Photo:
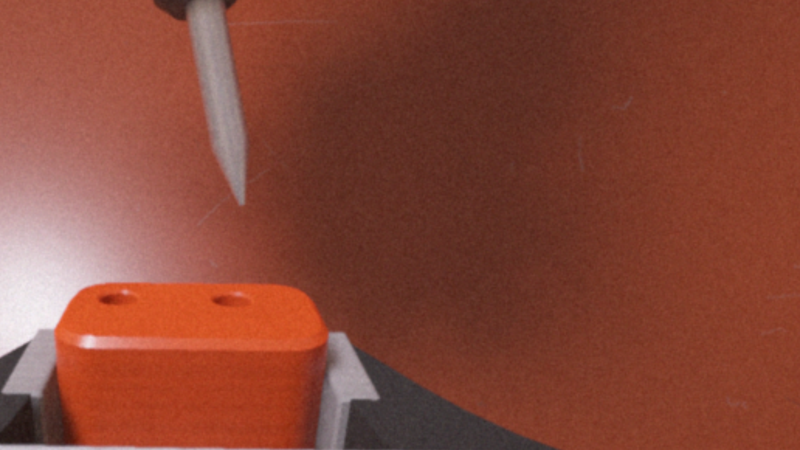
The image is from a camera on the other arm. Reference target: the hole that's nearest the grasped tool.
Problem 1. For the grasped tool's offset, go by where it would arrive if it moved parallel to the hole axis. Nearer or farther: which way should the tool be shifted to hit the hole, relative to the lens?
Nearer
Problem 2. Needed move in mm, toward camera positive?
3 mm
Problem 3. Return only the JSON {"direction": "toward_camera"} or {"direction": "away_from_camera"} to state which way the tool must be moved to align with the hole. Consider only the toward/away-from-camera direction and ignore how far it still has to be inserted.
{"direction": "toward_camera"}
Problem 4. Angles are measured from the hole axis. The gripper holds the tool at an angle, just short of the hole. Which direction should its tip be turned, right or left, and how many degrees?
Left, 14 degrees
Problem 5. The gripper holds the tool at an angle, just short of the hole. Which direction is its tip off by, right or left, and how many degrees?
Right, 14 degrees
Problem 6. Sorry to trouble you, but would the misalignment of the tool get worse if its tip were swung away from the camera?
No
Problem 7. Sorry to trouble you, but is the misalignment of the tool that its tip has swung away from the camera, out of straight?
No
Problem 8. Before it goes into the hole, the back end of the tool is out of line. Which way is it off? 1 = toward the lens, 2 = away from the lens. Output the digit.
2
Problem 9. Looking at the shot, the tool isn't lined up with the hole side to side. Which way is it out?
Right
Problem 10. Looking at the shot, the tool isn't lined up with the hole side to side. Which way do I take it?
Left
